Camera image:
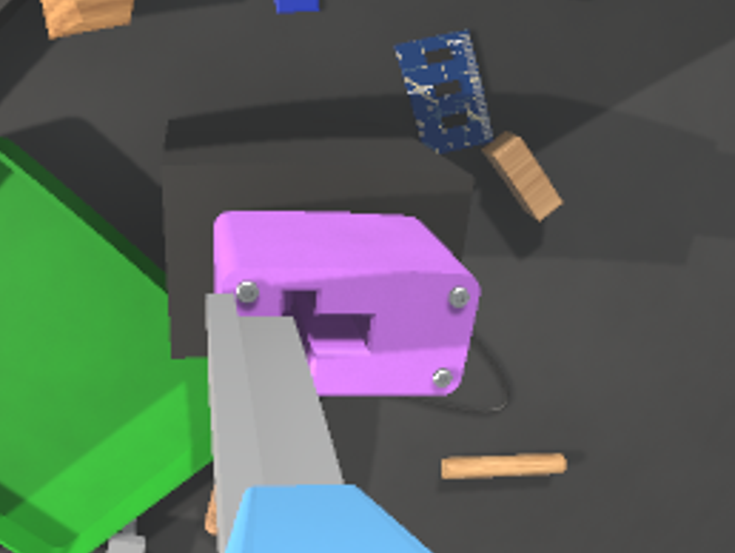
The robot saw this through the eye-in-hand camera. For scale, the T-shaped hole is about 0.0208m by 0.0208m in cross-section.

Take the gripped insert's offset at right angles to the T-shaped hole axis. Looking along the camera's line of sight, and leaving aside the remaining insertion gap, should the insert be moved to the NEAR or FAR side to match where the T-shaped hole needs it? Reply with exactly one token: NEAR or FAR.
FAR
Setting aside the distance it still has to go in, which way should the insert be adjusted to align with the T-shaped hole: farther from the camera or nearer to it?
Farther
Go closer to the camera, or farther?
Farther.
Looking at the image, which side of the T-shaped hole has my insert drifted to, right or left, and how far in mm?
Left, 16.8 mm
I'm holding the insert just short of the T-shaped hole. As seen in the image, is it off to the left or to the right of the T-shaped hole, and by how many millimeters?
To the left, 16.8 mm
